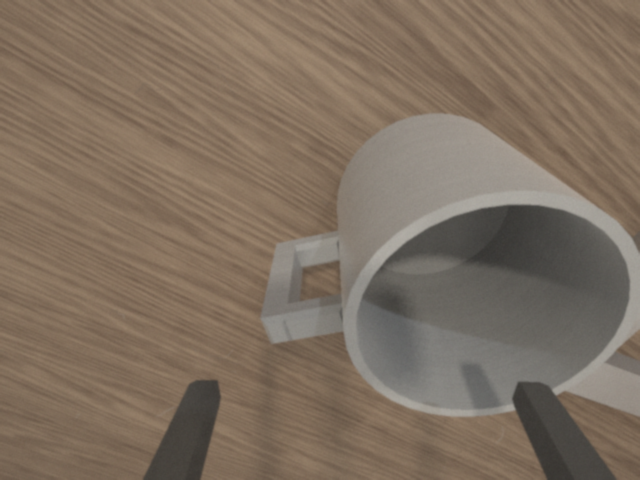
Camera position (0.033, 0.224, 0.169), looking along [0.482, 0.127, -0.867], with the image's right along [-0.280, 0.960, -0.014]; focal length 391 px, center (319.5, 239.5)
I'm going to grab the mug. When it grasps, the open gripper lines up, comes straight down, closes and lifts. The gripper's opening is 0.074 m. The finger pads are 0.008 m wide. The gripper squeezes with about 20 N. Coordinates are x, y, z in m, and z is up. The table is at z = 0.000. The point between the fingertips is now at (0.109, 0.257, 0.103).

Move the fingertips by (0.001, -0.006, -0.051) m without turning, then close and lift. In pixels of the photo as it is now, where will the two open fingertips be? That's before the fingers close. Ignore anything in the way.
(234, 272) and (438, 272)

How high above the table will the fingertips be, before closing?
0.052 m

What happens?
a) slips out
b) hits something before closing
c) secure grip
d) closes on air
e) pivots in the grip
c

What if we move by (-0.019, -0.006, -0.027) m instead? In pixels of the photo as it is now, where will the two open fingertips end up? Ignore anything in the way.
(232, 263) and (491, 264)
